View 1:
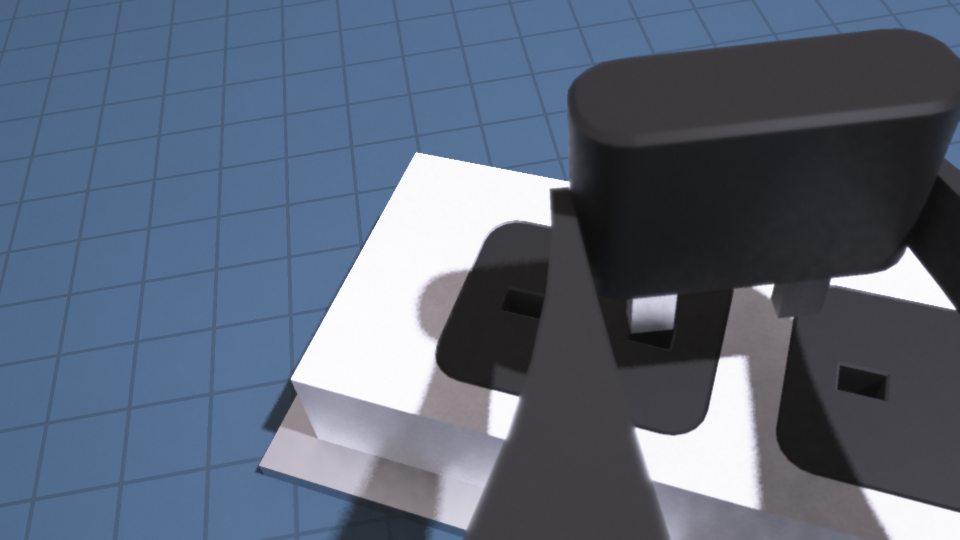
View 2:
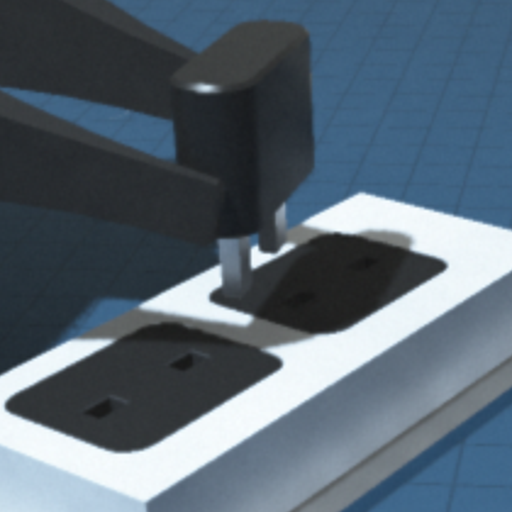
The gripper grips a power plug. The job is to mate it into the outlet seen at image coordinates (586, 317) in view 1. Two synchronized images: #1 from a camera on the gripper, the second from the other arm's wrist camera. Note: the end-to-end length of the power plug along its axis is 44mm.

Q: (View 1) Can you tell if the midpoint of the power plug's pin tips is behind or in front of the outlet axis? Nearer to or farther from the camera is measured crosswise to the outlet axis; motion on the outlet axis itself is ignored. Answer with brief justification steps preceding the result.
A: View 1: lower end at [721, 315], outlet at [586, 317]
View 2: lower end at [256, 269], outlet at [330, 280]
Let g be the gap along the axis, d the offset away from view 1's camera, and s the offset to the right in view 1
s ≈ 21.0 mm
In view 1 it looks 1.0 mm out along the axis: 0.58 g + 0.81 d - 0.1 s = 1.0
In view 2 it looks 3.0 mm out along the axis: 0.91 g - 0.23 d - 0.34 s = 3.0
Solving: g = 10.3 mm, d = -3.5 mm
So: In front

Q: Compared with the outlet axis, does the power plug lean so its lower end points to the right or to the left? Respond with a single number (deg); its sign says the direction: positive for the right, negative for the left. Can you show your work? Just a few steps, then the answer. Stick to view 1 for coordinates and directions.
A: Lower end at [721, 315]
30 mm back along its center line: [748, 169]
If it were straight, that would be at [755, 175]
The difference has a component of 6.5 px to the left
At about 8.26 px/mm, that's 6.5 / 8.26 = 0.8 mm
Its top leans asin(0.8 / 30) = 2° that way, so its lower end points to the right
So: 2

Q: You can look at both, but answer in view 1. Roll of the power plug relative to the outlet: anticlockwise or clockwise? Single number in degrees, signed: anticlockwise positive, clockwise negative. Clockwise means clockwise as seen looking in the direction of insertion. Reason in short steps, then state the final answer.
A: Across its lower end, its midline runs from [628, 324] to [815, 305]
Matched to the outlet, that would run from [629, 296] to [819, 335]
So it's rolled about 23° anticlockwise
So: 23

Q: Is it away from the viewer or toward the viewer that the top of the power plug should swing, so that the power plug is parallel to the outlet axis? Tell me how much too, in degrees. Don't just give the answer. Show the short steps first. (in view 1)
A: Lower end at [721, 315]
30 mm back along its center line: [748, 169]
If it were straight, that would be at [755, 175]
The difference has a component of 4.9 px away from the viewer
At about 5.6 px/mm, that's 4.9 / 5.6 = 0.9 mm
Its top leans asin(0.9 / 30) = 2° that way, so its lower end points toward the viewer
So: 2° toward

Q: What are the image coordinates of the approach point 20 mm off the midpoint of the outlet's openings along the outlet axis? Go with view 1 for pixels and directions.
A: [588, 239]

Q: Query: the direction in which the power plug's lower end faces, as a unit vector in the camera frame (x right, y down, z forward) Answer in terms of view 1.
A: [0.10, 0.65, 0.75]

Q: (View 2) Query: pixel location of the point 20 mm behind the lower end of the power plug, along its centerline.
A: [250, 174]

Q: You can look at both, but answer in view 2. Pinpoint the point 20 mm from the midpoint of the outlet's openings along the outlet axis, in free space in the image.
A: [323, 191]

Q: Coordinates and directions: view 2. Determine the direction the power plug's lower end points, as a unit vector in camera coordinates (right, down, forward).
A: [-0.03, 0.85, 0.53]

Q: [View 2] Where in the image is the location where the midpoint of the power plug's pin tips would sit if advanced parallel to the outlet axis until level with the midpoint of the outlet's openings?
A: [260, 315]

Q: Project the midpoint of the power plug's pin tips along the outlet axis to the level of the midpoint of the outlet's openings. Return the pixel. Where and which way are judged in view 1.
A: [712, 352]

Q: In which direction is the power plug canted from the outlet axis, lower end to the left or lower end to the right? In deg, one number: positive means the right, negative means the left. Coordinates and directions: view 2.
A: -2

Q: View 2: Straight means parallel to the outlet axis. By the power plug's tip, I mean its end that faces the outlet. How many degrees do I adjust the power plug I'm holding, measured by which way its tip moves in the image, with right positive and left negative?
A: 2°
